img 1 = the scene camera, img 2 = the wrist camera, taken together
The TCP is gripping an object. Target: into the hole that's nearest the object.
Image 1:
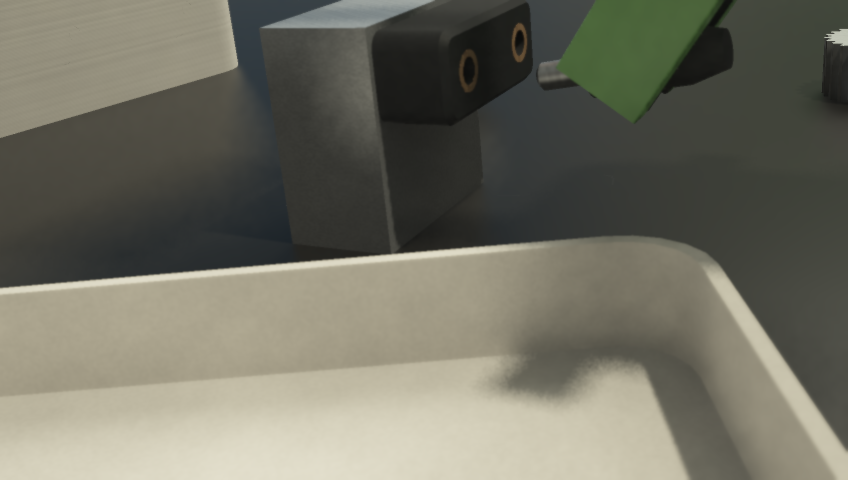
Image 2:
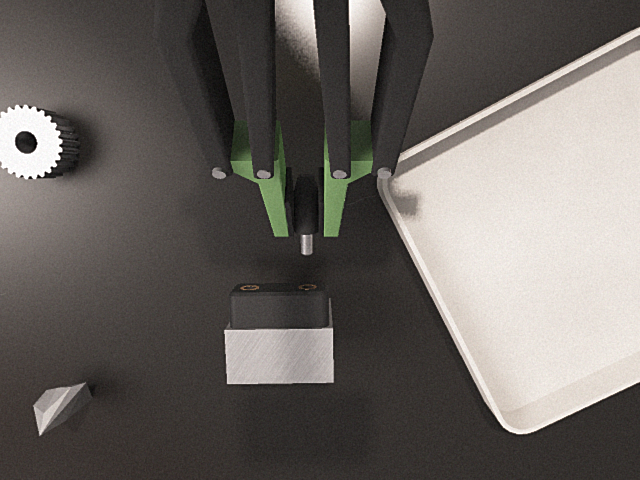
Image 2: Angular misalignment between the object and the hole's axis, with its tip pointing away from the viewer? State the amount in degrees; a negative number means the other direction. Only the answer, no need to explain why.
9
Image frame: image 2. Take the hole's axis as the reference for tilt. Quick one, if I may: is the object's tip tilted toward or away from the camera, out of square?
Away
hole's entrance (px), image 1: (468, 70)
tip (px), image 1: (540, 77)
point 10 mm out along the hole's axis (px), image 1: (514, 71)
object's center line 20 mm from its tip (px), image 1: (638, 62)
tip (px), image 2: (306, 254)
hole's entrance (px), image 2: (307, 286)
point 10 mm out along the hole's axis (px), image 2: (307, 265)
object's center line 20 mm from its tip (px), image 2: (306, 212)
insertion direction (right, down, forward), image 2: [0.02, 0.99, 0.15]
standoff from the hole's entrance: 15 mm
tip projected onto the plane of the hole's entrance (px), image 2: (307, 286)
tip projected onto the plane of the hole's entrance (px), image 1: (469, 75)
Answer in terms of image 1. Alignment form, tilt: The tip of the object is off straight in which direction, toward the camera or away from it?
The tip is off straight by 3° away from the camera.
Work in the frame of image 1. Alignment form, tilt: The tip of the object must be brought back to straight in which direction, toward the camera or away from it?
The tip must be brought back 3° toward the camera.
